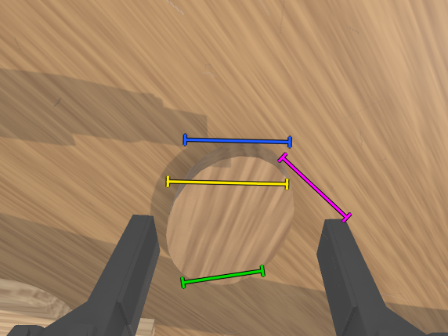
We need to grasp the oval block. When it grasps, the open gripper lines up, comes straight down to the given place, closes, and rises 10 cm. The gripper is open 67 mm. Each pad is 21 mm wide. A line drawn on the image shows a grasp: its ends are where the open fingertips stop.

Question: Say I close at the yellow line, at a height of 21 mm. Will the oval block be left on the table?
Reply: Yes.
